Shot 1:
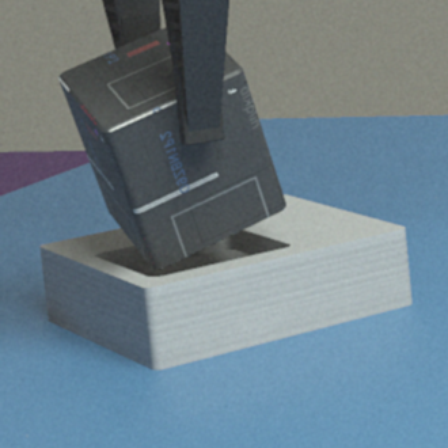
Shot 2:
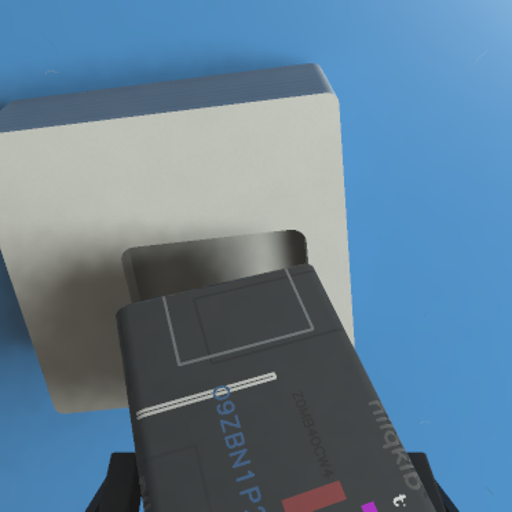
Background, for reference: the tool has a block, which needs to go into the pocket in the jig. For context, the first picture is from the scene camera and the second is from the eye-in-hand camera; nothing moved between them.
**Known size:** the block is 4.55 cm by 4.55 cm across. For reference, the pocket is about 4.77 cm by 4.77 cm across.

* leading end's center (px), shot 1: (197, 209)
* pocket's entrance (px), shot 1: (192, 250)
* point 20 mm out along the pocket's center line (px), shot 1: (185, 188)
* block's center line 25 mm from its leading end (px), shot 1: (174, 145)
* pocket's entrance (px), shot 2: (223, 313)
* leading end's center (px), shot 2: (216, 337)
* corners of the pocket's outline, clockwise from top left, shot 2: (118, 248), (305, 228), (319, 371), (152, 388)
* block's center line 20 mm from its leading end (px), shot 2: (240, 420)
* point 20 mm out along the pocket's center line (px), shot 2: (222, 373)
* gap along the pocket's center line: 12.3 mm
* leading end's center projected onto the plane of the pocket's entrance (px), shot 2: (217, 303)
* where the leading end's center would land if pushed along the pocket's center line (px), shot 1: (201, 247)
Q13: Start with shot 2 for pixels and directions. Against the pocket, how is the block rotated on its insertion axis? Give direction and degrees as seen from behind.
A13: Clockwise 7.4°
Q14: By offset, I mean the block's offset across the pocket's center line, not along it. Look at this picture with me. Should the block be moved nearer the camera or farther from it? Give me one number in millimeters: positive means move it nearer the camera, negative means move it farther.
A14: -3.3 mm
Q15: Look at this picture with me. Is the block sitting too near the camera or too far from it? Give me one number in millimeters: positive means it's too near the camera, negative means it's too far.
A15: +3.3 mm
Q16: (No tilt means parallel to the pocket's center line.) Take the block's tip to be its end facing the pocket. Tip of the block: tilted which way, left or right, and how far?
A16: 17.5° to the left
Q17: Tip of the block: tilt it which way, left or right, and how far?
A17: 17.5° to the right
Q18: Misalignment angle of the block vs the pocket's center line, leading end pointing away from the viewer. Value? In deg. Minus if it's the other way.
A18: -16.4
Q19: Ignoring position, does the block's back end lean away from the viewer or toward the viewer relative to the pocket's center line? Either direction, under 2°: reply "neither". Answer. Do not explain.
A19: away
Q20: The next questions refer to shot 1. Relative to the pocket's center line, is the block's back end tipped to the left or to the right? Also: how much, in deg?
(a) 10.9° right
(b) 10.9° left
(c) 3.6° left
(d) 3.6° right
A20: b
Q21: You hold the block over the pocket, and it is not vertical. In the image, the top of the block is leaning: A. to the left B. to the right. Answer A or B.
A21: A
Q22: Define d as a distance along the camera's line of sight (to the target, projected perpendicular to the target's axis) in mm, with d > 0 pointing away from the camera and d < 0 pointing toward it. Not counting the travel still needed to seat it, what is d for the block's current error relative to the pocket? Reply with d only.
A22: 2.5
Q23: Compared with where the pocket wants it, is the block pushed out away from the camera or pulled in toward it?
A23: Pushed out
